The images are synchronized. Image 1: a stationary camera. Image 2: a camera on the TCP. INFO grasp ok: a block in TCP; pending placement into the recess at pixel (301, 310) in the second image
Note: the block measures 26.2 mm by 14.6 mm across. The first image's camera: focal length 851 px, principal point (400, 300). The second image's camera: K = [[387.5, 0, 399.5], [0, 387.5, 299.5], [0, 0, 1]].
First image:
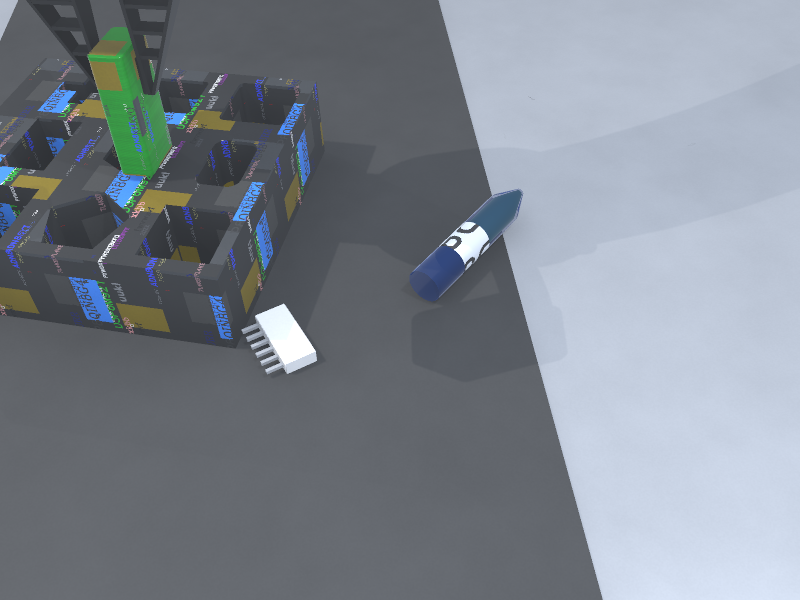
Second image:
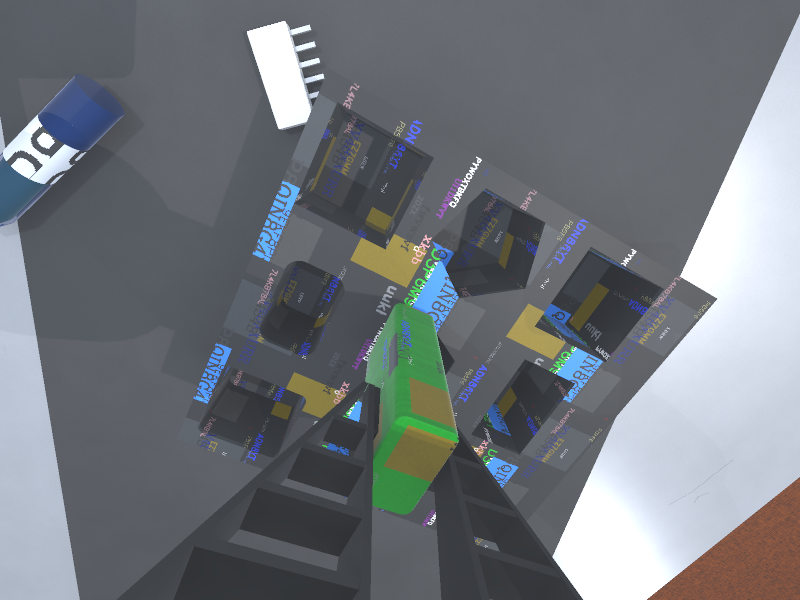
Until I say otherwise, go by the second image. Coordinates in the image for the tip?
(400, 340)
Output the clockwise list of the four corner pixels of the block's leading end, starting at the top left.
(396, 300), (436, 317), (402, 376), (365, 362)
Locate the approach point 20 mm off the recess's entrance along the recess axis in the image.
(287, 336)
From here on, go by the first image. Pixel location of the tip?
(148, 159)
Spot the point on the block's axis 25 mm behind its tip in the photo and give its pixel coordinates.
(134, 109)
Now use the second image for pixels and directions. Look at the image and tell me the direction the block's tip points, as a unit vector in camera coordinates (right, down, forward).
[-0.02, -0.40, 0.91]
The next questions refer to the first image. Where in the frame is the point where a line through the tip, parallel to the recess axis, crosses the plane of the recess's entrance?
(149, 163)
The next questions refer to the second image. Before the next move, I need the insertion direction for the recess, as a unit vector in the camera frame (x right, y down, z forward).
[-0.04, -0.36, 0.93]
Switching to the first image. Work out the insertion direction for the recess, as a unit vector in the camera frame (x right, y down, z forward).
[0.04, 0.69, 0.72]
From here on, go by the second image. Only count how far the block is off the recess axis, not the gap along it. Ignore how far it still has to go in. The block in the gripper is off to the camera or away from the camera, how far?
Away from the camera, 4 mm.
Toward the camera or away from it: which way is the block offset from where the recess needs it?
Away
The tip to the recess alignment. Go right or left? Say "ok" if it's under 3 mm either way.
left
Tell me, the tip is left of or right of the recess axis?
right
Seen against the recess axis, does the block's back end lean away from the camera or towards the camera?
away
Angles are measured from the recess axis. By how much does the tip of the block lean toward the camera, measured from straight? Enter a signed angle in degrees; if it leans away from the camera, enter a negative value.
3°
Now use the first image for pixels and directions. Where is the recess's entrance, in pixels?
(226, 162)
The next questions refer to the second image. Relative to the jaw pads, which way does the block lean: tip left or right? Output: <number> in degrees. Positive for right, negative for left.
0
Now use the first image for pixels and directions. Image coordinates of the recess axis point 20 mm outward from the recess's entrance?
(218, 125)
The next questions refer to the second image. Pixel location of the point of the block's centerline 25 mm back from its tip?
(401, 383)
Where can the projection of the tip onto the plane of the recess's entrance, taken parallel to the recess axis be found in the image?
(399, 337)
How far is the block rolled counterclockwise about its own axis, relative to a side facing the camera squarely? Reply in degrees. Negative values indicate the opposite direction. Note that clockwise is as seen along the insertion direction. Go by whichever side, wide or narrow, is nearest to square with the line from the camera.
-27
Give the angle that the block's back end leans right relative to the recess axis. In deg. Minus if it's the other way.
-1
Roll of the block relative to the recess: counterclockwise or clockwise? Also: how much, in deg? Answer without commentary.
3 deg counterclockwise
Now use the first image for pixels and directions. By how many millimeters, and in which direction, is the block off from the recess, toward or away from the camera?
12 mm away from the camera
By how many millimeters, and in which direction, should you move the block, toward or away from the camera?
12 mm toward the camera
